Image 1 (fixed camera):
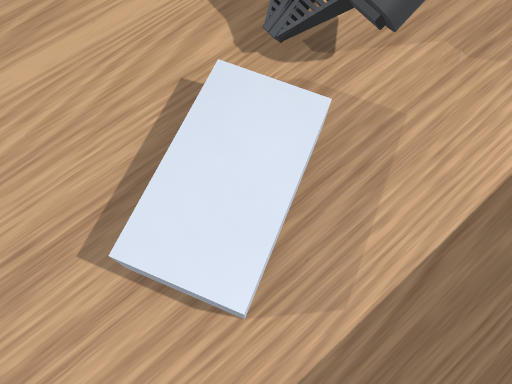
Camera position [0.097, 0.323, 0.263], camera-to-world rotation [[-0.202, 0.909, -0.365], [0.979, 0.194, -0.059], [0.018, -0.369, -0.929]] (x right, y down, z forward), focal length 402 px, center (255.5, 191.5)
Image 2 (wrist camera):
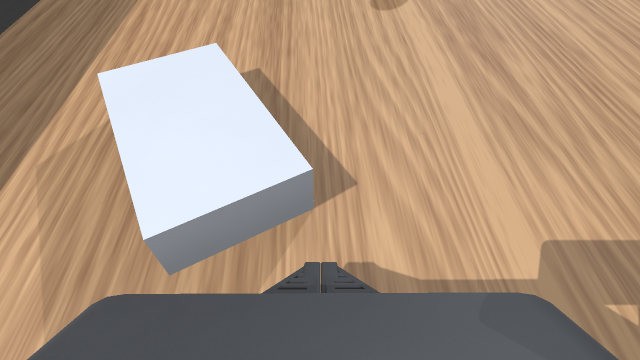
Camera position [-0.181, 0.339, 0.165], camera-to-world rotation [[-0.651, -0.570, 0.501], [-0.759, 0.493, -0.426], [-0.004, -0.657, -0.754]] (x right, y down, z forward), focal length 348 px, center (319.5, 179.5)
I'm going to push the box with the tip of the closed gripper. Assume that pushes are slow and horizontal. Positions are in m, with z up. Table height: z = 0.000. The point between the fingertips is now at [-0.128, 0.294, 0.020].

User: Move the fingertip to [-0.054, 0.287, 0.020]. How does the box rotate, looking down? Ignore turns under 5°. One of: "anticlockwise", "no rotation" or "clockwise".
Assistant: no rotation
